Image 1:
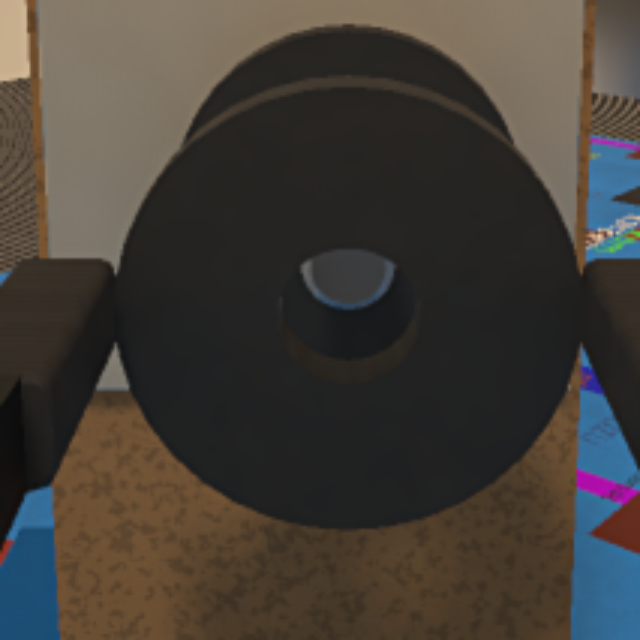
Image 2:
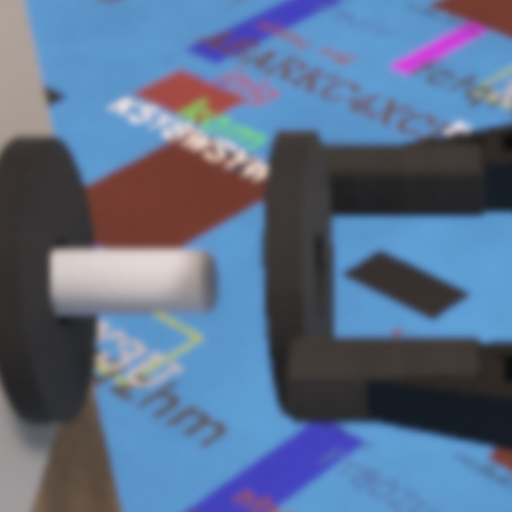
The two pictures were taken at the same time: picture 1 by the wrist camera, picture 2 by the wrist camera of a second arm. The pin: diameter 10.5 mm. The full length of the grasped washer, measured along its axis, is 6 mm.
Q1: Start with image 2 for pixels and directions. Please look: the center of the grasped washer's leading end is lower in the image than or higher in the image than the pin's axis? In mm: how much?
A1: 1 mm higher

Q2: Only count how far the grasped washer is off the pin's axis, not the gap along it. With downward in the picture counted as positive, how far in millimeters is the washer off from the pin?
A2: -1 mm

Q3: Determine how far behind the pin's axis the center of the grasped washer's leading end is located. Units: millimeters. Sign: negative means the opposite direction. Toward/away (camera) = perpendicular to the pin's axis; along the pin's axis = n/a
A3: -1
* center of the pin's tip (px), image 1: x=348, y=268
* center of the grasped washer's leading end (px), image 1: x=348, y=295
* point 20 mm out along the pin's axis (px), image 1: x=348, y=337
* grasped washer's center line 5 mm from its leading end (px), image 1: x=348, y=313
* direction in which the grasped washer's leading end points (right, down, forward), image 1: [0.00, -0.21, 0.98]
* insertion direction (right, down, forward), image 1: [0.00, -0.21, 0.98]
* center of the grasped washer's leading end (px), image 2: x=284, y=275
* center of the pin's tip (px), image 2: x=213, y=281
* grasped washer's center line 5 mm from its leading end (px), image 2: x=314, y=275
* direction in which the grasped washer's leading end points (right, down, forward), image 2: [-1.00, 0.00, 0.00]
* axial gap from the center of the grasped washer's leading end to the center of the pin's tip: 12 mm
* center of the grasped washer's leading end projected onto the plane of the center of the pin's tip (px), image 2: x=213, y=275
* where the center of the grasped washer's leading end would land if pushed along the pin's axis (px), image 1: x=348, y=259

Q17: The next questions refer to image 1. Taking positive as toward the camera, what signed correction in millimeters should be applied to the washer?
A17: -1 mm

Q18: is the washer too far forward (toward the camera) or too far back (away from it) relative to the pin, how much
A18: too far forward, 1 mm
